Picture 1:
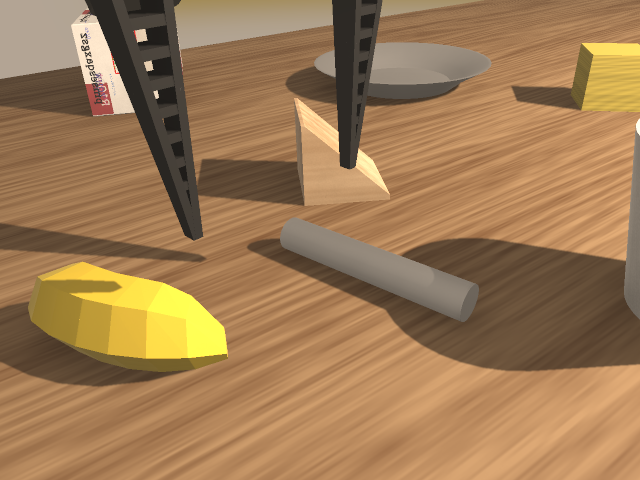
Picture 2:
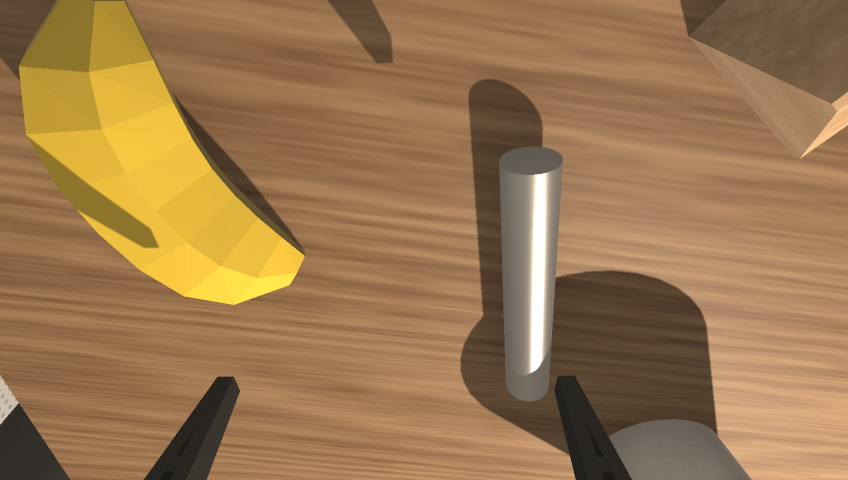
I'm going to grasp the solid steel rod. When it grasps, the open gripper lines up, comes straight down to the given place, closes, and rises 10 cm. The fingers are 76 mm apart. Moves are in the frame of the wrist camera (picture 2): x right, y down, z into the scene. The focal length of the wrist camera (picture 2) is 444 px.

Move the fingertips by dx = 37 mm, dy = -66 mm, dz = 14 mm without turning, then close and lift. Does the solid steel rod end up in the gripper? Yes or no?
No
